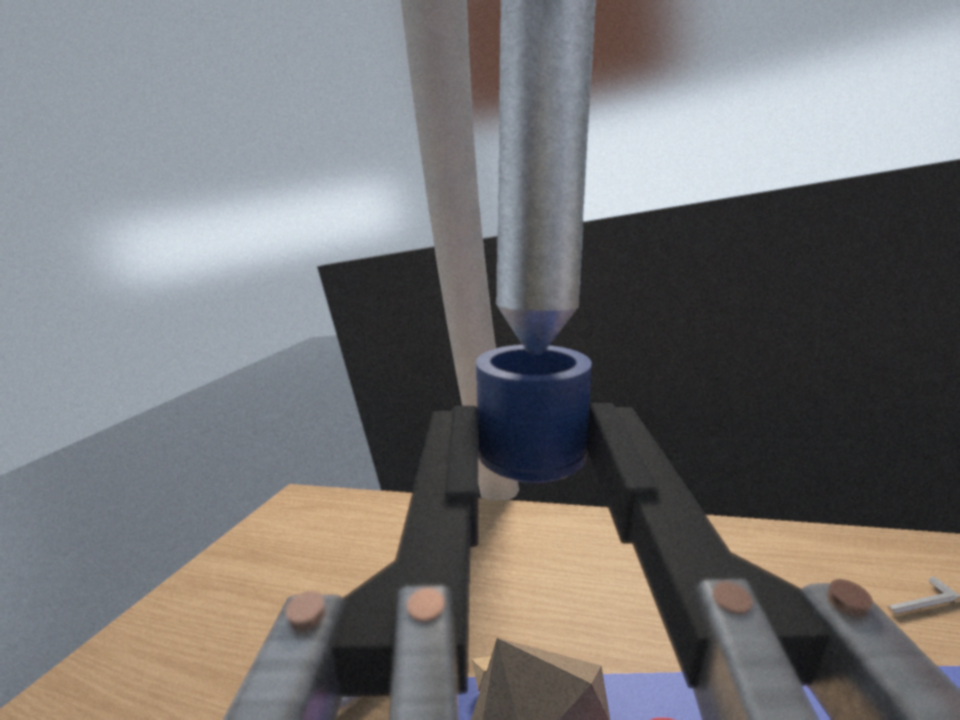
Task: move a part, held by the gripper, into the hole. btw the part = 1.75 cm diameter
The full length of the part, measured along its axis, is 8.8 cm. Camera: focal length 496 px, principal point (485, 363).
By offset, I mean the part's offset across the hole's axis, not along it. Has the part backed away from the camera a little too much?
No
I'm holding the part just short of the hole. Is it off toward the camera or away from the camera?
It's off toward the camera.
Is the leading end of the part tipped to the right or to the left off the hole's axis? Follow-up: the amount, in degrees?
1 deg left
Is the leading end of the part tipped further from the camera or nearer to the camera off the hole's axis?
nearer
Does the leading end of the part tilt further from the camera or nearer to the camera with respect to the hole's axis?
nearer
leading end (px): (535, 352)
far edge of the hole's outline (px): (533, 348)
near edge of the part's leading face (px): (535, 354)
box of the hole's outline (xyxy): [490, 348, 576, 375]
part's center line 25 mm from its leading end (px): (539, 235)
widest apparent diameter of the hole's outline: 87 px
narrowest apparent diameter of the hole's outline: 27 px
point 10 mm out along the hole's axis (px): (533, 317)
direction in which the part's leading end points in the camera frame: [-0.01, 0.97, 0.25]
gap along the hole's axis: 3 mm
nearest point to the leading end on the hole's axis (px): (533, 349)
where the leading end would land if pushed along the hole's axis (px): (535, 364)
